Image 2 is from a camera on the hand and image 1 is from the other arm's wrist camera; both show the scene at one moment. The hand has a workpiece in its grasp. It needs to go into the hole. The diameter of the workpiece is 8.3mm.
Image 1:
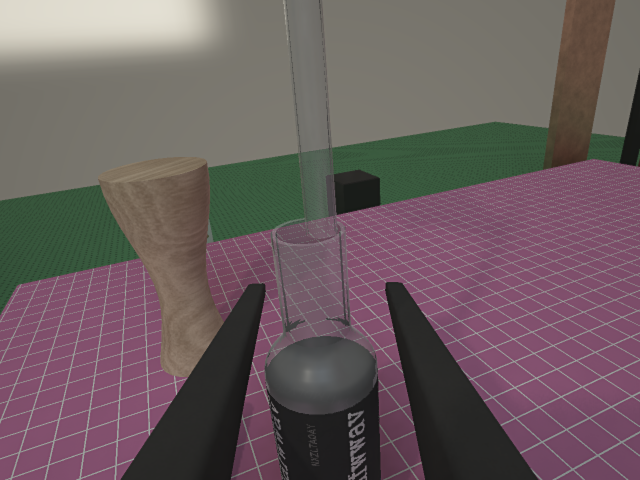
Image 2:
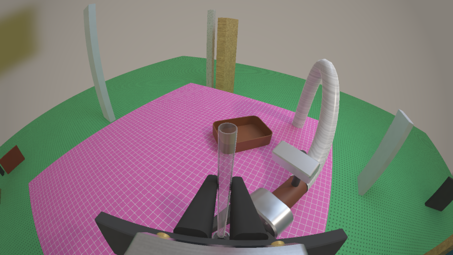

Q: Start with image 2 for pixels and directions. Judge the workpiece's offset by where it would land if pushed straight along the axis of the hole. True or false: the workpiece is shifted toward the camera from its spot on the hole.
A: False

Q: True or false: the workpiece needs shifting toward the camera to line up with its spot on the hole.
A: True

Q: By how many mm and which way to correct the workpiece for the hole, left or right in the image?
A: 0.7 mm right
